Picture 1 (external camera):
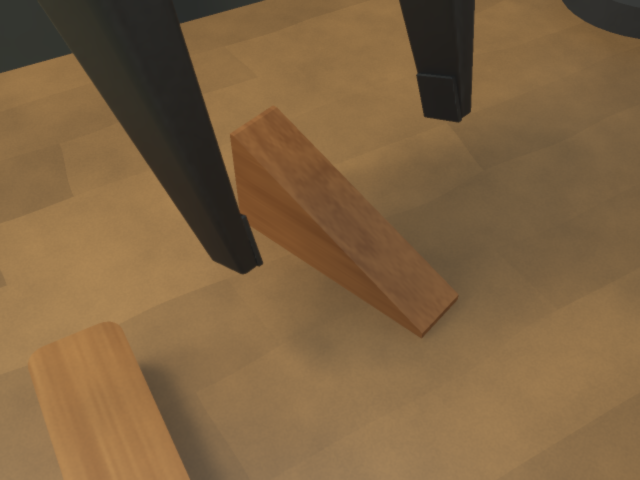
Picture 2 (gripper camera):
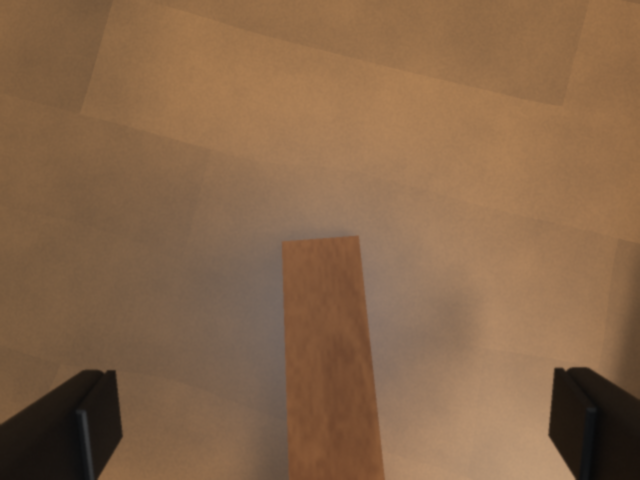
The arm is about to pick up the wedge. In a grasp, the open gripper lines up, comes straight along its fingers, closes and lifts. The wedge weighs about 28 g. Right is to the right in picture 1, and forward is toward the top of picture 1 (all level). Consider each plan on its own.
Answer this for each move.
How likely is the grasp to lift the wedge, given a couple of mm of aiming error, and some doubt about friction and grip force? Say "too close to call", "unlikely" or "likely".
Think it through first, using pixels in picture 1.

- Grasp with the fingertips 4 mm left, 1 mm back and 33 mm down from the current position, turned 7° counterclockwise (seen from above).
Open fingertips: [255, 334] and [408, 182]
Their height above the table: 9 mm
Way in: clear.
The fingers overlap it by 27 mm from their tips.
Width at the pads: 23 mm
Once gripped, the pads press on it head-on.
Weight: about 28 g
Center of mass: [317, 214]
The pads can hold that.
Answer: likely

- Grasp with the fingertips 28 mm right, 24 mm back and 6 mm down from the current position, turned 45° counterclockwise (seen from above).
Open fingertips: [427, 151] and [467, 373]
Their height above the table: 35 mm
Way in: clear.
Between the pads: nothing. They close 21 mm to the side of it.
Answer: unlikely

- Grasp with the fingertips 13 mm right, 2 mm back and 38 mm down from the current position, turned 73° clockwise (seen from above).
Open fingertips: [277, 219] and [509, 307]
Their height above the table: 4 mm
Way in: a finger hits the wedge at [281, 113].
Answer: unlikely

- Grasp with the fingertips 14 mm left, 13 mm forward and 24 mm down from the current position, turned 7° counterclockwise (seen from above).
Open fingertips: [227, 283] and [384, 141]
Their height above the table: 18 mm
Way in: clear.
The fingers overlap it by 24 mm from their tips.
Width at the pads: 23 mm
Once gripped, the pads press on it head-on.
Weight: about 28 g
Center of mass: [317, 214]
The pads can hold that.
Answer: likely

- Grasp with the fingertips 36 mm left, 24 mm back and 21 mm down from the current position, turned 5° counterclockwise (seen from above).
Open fingertips: [135, 372] and [333, 203]
Their height above the table: 20 mm
Way in: a finger hits the wedge at [309, 159].
Answer: unlikely

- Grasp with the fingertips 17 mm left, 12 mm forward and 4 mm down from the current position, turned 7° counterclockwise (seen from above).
Open fingertips: [210, 247] and [379, 105]
Their height above the table: 37 mm
Way in: clear.
The fingers overlap it by 1 mm from their tips.
They meet a corner or a slope.
That's too steep for friction to hold.
Answer: unlikely
